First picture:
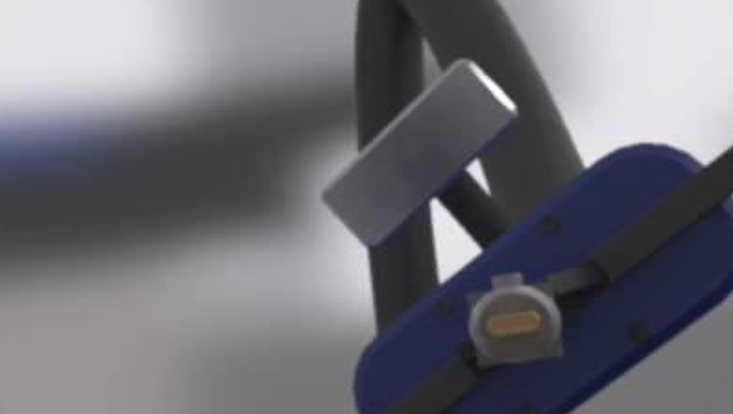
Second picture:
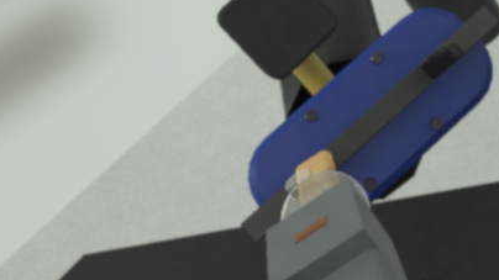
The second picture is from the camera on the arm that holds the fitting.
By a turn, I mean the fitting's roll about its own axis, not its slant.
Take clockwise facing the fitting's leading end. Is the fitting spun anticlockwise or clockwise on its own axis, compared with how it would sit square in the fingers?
clockwise
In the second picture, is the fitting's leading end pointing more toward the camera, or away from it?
away
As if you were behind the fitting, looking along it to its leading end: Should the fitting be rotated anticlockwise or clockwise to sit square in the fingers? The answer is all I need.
clockwise
